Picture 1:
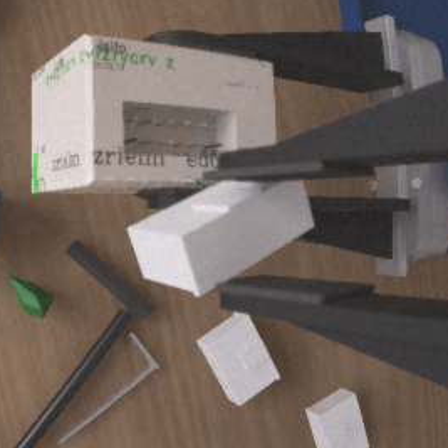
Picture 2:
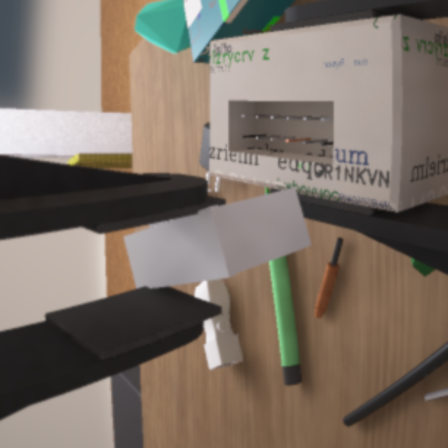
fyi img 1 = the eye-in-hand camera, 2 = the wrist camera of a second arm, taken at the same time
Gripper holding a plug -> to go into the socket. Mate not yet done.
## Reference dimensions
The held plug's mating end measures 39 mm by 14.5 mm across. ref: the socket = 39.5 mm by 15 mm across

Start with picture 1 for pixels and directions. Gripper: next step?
Tilt the plug's back end 3.1° up in the image, pivoting on its leading end. Turn it 22.4° clockwise, as seen from its back end. Move the plug 27 mm up in the image and 5 mm farther from the camera. Then guide it straight in.
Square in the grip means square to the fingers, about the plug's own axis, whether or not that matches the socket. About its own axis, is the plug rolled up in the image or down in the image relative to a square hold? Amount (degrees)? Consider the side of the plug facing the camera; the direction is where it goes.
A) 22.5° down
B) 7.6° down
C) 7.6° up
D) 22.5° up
A
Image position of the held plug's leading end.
(191, 224)
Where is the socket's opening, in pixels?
(183, 131)
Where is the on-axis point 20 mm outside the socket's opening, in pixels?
(223, 121)
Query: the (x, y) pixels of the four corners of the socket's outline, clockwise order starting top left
(122, 100), (235, 111), (237, 159), (123, 153)
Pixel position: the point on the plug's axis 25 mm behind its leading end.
(249, 230)
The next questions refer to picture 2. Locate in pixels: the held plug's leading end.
(252, 230)
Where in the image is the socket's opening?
(275, 129)
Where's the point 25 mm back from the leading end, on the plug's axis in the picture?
(175, 252)
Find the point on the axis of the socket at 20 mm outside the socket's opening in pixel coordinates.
(216, 132)
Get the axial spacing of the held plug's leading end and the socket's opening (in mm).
6 mm
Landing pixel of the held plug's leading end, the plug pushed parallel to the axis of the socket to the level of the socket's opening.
(268, 227)
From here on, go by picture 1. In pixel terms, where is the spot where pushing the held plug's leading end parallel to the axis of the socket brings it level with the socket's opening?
(179, 223)
